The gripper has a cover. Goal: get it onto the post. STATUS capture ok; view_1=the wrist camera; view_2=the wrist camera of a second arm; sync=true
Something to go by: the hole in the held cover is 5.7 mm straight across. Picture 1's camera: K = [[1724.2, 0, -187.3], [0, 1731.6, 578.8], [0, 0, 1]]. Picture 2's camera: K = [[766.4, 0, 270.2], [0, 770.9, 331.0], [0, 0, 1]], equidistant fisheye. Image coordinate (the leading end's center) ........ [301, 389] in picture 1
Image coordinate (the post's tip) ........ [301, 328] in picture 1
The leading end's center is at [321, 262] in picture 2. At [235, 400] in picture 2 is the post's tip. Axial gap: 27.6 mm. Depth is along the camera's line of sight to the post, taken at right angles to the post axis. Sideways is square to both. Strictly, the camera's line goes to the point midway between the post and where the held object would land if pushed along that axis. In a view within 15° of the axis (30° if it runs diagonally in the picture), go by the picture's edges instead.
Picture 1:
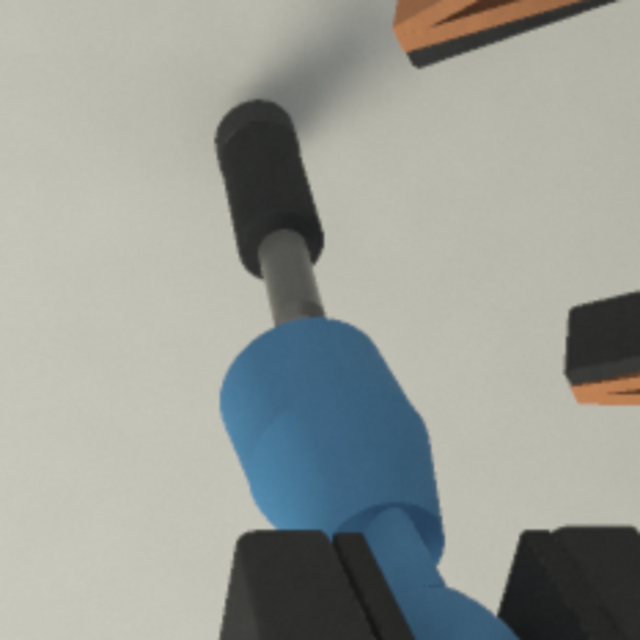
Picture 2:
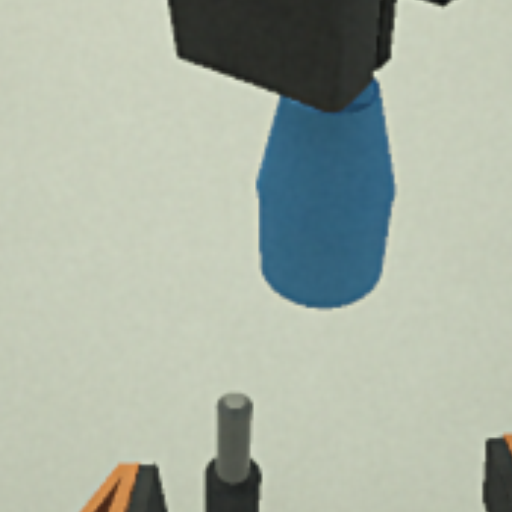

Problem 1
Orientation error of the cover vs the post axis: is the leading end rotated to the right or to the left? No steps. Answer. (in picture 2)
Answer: right
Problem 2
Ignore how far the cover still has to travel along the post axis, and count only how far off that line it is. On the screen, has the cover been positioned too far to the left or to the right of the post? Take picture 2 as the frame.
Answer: It has been positioned too far to the right.
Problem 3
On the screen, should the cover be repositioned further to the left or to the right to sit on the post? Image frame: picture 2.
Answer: It should be repositioned further to the left.
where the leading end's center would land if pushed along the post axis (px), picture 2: [301, 407]
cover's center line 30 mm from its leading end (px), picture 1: [403, 591]
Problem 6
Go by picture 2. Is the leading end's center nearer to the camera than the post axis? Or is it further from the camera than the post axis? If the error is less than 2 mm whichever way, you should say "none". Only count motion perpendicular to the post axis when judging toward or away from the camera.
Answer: none
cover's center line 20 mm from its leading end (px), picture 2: [329, 127]
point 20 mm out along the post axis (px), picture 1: [326, 429]
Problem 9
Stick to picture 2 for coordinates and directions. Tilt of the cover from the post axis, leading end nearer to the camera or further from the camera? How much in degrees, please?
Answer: further, 7°
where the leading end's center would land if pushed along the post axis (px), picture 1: [268, 251]
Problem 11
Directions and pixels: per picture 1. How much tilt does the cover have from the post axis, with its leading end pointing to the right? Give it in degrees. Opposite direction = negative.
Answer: -7
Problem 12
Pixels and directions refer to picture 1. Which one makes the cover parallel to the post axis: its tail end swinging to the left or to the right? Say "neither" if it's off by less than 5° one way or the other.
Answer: left
